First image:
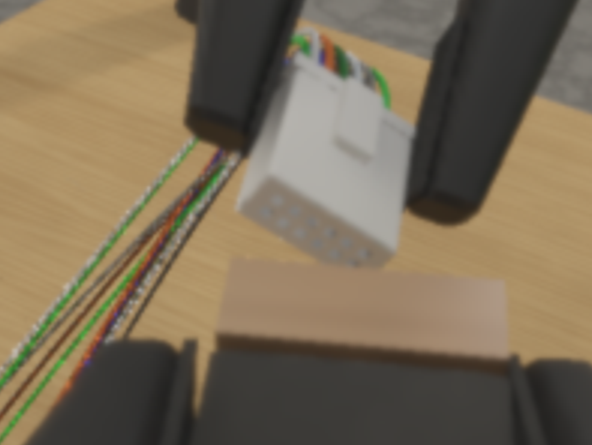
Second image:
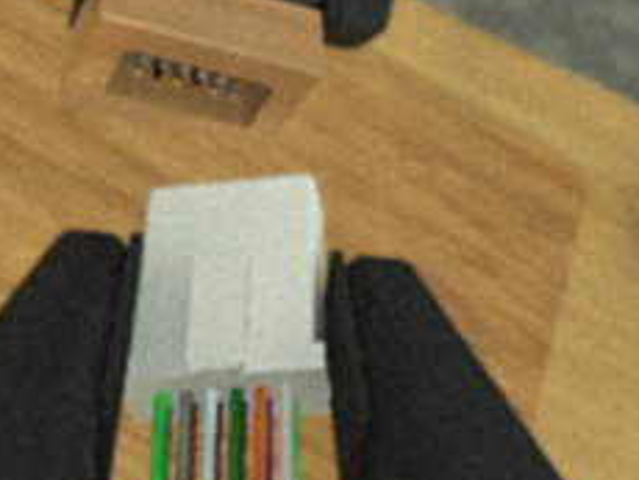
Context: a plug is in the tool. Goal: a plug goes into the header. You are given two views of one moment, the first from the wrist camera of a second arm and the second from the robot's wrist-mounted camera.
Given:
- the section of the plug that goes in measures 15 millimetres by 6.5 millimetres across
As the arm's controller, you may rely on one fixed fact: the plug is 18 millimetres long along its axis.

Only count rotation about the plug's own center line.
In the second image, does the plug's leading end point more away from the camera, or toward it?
away
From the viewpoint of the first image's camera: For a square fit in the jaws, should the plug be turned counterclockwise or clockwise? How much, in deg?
counterclockwise, 17°
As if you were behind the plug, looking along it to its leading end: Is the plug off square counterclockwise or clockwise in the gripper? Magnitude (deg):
counterclockwise, 17°
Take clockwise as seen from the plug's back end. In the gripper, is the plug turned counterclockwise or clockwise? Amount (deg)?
counterclockwise, 17°
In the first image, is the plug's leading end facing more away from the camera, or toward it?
toward
